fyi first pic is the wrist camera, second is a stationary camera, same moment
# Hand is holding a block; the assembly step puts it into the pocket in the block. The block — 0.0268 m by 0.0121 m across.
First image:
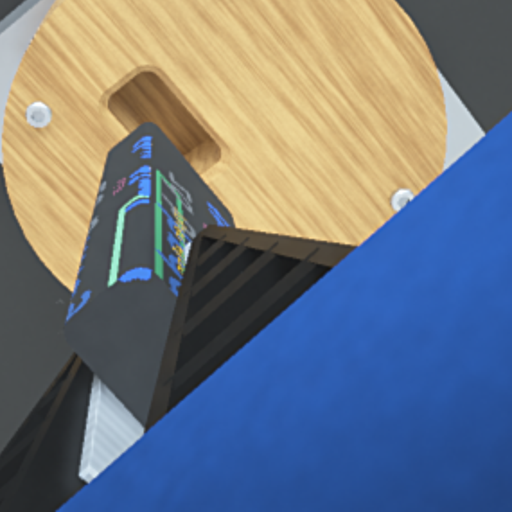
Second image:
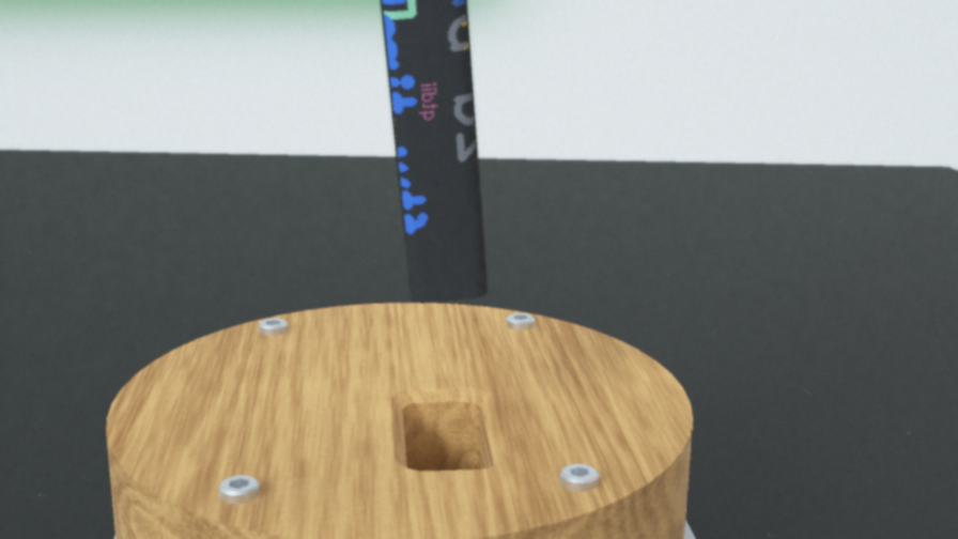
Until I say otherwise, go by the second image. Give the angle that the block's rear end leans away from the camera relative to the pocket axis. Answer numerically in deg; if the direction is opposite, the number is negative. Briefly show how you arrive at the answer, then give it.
If it were straight, the block would be seen about 73° from end-on
It's seen about 65° from end-on
Its rear end leans 73 - 65 = 8° towards the camera, so its leading end points away from the camera
So: -8
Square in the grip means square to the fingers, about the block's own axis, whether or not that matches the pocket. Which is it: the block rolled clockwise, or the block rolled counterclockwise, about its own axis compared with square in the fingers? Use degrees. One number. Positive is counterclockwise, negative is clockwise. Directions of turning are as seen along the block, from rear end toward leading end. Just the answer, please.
-5
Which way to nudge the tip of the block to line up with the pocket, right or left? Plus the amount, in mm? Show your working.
Leading end at [443, 264], pocket at [446, 425]
Gap along the axis ≈ 28.7 mm
Pushed straight in, it lands at [443, 425]
Its miss has a component of 2.5 px left
Scale that way ≈ 5.89 px/mm
Offset = 2.5 / 5.89 = 0.4 mm
So: 0.4 mm right
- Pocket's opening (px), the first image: [165, 132]
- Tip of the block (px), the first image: [170, 188]
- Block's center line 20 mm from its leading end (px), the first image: [172, 226]
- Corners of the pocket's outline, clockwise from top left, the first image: [100, 105], [149, 67], [228, 159], [180, 194]
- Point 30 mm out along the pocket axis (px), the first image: [168, 193]
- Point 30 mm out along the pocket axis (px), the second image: [446, 256]
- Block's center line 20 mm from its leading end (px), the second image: [433, 147]
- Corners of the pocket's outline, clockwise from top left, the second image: [401, 393], [479, 391], [496, 463], [407, 466]
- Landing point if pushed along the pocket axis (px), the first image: [166, 131]
